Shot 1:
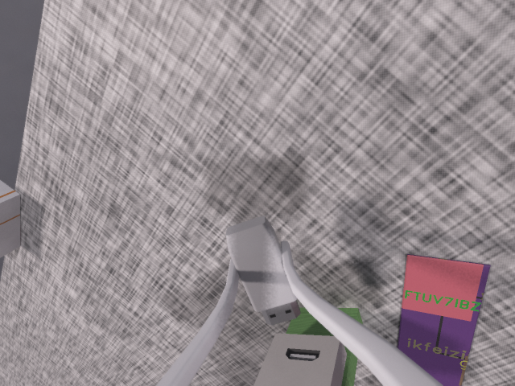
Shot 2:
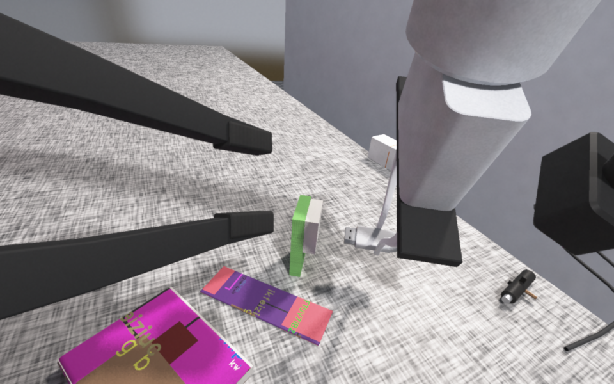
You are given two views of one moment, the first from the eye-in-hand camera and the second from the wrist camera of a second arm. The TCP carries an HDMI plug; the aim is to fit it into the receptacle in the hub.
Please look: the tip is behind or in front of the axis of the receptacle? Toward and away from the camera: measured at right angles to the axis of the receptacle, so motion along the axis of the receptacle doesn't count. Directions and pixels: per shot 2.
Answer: In front
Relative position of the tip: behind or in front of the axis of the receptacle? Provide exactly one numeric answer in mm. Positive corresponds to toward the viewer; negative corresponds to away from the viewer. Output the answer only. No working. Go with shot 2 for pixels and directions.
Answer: 1.3
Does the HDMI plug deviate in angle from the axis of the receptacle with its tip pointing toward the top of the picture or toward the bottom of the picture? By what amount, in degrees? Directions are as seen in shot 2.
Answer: 0.0°
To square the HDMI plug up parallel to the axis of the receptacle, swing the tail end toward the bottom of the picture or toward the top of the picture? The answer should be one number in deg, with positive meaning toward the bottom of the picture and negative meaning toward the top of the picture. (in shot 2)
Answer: 0.0
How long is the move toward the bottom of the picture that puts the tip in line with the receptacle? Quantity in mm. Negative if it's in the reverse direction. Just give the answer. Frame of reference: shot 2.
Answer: 1.7
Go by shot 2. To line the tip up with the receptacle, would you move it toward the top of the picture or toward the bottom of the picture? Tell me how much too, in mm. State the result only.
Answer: Down, 1.7 mm
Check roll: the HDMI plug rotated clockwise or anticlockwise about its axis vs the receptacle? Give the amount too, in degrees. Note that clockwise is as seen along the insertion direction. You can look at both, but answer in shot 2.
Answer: Anticlockwise, 23.2°
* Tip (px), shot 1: [283, 318]
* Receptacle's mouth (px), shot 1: [302, 354]
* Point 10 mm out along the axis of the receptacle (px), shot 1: [294, 336]
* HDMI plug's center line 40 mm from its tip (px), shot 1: [247, 230]
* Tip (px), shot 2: [344, 234]
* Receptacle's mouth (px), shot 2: [318, 232]
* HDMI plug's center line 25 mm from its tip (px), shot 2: [375, 239]
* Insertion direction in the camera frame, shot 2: [-0.99, -0.14, 0.06]
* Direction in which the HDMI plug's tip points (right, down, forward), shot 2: [-0.99, -0.14, 0.06]
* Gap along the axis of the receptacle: 21.6 mm
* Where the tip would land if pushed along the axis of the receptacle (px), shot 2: [318, 230]
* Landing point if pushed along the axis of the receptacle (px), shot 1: [300, 359]
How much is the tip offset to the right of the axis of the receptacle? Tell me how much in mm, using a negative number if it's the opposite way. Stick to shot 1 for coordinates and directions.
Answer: -1.3
